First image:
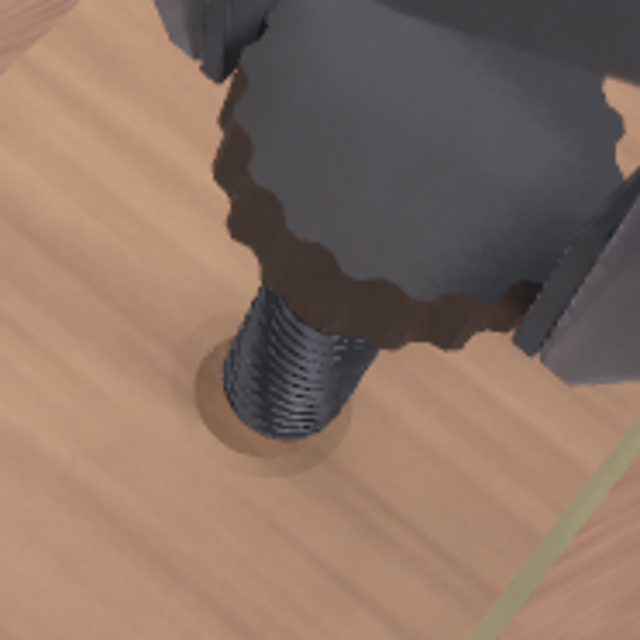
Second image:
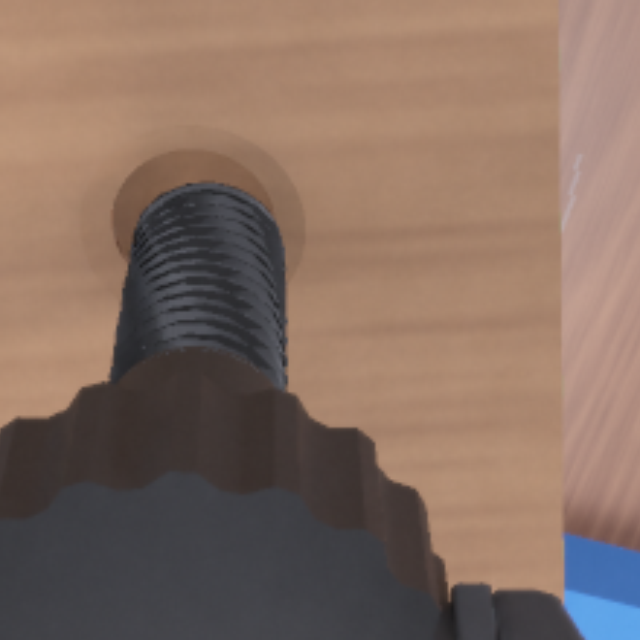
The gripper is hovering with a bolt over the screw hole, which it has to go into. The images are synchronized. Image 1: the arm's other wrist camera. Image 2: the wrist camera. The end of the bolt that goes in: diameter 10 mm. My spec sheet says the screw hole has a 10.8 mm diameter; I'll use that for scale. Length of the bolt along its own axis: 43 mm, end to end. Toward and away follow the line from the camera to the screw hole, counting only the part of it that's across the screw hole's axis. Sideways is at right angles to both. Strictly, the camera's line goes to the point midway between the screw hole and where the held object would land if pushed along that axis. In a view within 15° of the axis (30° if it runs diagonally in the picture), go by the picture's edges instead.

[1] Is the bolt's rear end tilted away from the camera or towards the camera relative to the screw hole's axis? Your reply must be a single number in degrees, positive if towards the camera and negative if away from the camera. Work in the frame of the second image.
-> -0.1
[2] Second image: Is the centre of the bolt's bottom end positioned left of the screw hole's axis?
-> no
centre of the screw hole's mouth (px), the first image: [262, 390]
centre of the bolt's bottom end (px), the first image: [282, 384]
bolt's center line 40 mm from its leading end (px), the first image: [420, 140]
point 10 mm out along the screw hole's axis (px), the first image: [286, 338]
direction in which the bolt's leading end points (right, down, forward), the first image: [-0.11, 0.44, 0.89]
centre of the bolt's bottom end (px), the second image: [208, 248]
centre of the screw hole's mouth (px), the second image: [192, 229]
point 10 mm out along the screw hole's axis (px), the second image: [180, 302]
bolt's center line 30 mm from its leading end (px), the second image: [188, 530]
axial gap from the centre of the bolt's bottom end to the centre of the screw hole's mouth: 0.0031 m
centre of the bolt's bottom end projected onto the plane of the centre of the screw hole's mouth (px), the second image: [211, 227]
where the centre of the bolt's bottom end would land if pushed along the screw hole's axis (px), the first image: [274, 399]
